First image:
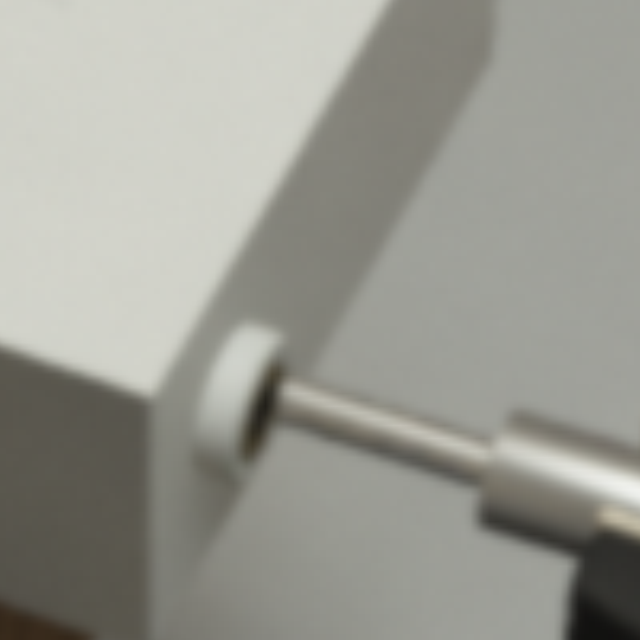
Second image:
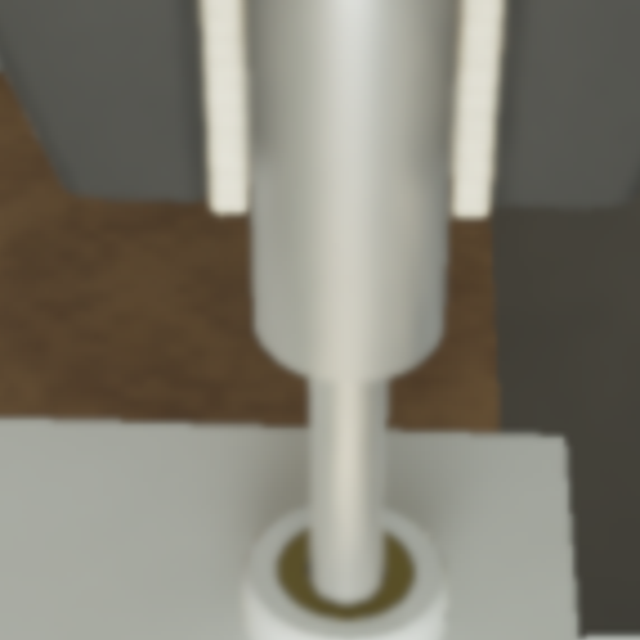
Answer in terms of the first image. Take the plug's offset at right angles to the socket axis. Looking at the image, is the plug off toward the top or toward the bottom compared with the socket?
It's off toward the top of the image.
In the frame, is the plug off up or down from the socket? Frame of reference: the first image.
up
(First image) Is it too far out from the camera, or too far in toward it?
Too far in toward the camera, 2 mm.
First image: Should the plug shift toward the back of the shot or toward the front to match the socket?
Toward the back
